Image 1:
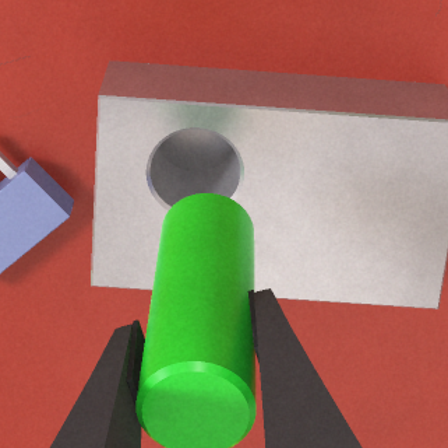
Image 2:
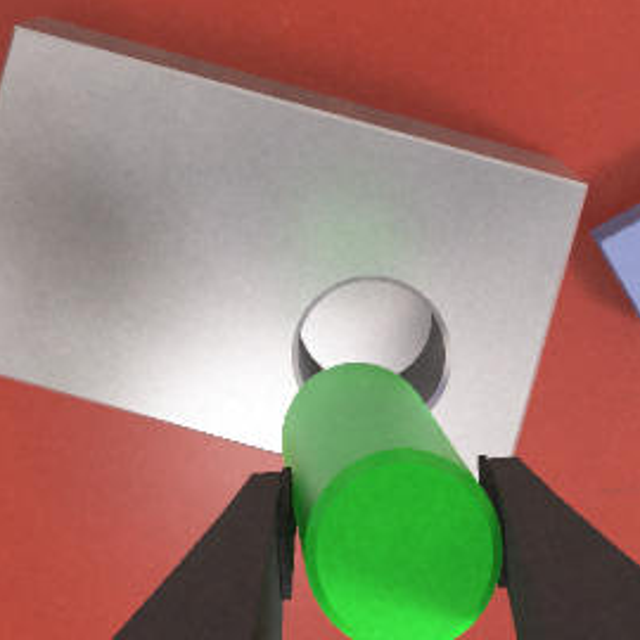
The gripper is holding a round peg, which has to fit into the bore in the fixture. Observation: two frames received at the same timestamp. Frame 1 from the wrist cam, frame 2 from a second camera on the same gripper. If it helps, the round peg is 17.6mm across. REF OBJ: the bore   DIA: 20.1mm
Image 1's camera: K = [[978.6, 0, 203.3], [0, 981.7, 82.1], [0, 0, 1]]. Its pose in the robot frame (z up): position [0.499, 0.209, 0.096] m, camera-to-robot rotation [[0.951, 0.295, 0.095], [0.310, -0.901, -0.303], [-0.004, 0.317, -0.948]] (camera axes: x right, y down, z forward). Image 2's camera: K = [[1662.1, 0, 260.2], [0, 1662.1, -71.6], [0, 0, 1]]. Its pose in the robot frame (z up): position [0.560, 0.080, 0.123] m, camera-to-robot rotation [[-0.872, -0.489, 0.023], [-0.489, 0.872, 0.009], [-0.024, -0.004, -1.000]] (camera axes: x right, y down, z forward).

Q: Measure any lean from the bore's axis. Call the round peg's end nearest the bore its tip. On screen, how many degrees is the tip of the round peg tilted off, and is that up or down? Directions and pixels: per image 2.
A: 5°, down
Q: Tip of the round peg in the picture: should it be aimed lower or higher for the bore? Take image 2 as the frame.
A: higher
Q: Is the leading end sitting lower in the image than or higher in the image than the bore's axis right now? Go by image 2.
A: lower
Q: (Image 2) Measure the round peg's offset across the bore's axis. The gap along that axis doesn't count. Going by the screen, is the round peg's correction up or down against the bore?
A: The correction is up on the screen.
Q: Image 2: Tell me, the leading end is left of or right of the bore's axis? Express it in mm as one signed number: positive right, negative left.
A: -3
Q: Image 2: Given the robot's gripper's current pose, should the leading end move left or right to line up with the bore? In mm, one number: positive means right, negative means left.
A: +3
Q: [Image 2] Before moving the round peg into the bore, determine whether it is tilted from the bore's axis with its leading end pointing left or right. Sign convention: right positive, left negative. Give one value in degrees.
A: -3
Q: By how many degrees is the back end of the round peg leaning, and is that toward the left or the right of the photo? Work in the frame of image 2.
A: 3°, toward the right.
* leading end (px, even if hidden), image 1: [207, 230]
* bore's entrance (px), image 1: [195, 173]
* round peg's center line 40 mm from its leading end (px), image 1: [198, 374]
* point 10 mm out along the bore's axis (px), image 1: [194, 192]
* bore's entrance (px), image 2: [371, 356]
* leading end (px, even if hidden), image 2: [355, 437]
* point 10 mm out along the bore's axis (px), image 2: [374, 375]
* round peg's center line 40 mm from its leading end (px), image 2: [394, 528]
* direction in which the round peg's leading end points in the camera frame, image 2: [-0.03, 0.09, 1.00]
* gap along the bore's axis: 31 mm
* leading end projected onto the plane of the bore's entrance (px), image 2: [348, 367]
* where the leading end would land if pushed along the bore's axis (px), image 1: [207, 164]
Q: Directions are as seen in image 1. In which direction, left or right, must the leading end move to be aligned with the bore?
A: left
